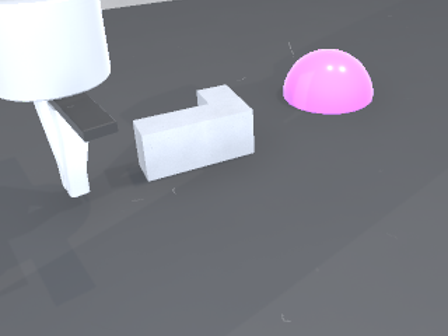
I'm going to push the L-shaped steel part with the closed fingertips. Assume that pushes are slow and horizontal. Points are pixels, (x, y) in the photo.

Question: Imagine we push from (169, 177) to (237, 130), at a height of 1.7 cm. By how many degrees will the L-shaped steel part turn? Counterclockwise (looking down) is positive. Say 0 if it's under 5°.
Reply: 15
